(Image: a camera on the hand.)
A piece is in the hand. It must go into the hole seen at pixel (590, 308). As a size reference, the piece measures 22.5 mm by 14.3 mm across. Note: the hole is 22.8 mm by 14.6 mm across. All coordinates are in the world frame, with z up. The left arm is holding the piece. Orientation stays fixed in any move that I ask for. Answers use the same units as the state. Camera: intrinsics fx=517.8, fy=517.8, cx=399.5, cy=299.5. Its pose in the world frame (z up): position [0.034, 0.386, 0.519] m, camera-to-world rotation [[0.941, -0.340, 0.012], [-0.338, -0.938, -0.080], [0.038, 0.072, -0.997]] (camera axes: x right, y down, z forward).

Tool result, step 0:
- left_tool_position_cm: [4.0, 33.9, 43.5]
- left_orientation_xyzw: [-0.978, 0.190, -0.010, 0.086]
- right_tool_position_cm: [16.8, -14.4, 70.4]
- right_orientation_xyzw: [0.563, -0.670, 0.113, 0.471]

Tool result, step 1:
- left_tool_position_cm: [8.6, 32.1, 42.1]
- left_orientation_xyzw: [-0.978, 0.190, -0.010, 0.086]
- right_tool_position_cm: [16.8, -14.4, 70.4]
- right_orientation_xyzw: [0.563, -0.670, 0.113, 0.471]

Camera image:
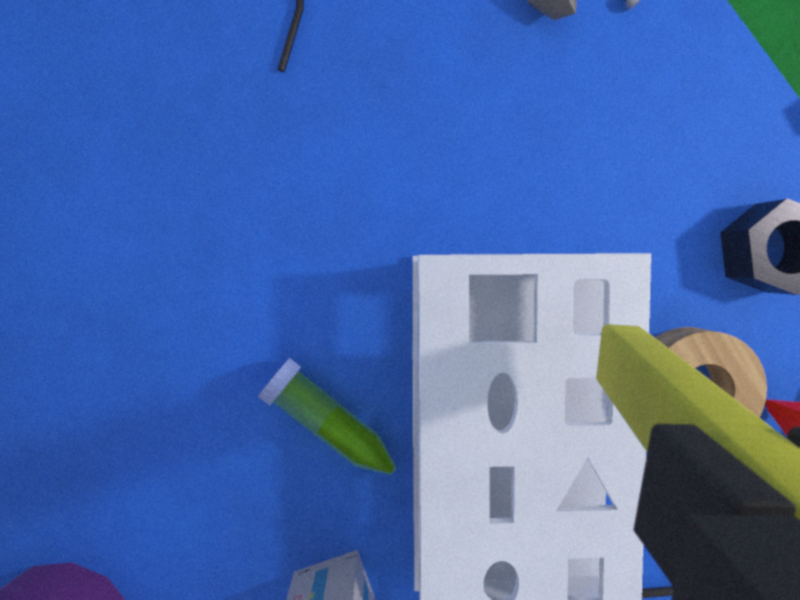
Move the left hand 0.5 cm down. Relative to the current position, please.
[0.0, 0.0, -0.5]
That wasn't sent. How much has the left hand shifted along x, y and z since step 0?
[4.6, -1.8, -1.4]
